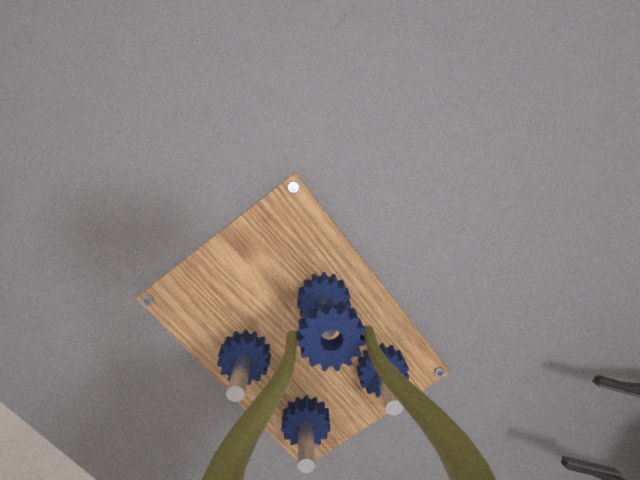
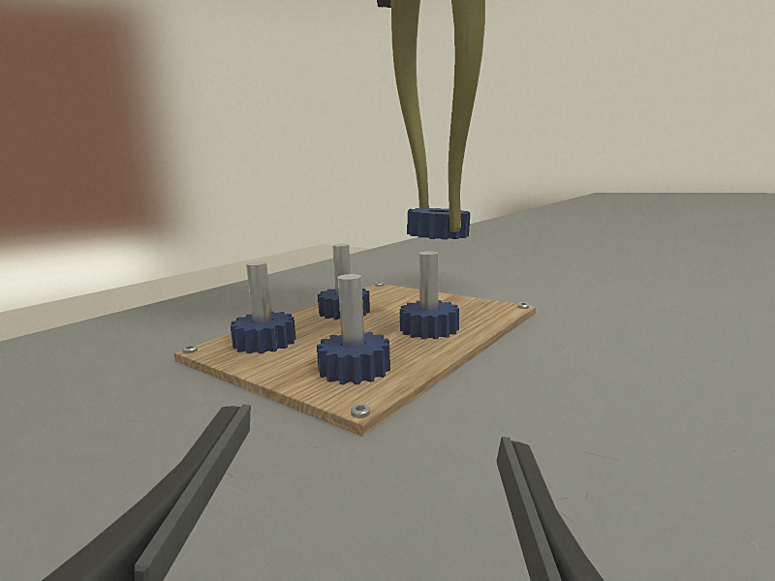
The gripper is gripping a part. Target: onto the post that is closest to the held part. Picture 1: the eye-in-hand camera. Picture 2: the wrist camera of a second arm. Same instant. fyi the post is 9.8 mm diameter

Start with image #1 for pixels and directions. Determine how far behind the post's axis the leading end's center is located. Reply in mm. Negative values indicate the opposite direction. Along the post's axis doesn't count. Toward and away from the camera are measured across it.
-4.7

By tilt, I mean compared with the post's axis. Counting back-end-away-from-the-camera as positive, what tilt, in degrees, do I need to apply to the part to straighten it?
3 degrees

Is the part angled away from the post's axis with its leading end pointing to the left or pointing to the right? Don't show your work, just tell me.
Left

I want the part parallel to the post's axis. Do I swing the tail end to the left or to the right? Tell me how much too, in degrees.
Left, 2°
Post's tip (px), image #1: (327, 329)
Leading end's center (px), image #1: (329, 329)
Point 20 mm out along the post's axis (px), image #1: (329, 350)
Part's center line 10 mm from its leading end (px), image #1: (331, 338)
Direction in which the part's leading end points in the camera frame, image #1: [-0.07, -0.21, 0.97]
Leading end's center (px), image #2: (437, 234)
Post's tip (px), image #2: (428, 253)
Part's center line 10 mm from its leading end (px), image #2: (438, 214)
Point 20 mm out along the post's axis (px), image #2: (427, 213)
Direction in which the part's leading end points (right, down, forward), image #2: [-0.03, 0.96, 0.27]
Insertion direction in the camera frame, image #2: [0.04, 0.97, 0.25]
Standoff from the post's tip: 9.1 mm
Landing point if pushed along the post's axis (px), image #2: (437, 252)
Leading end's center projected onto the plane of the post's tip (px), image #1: (328, 320)
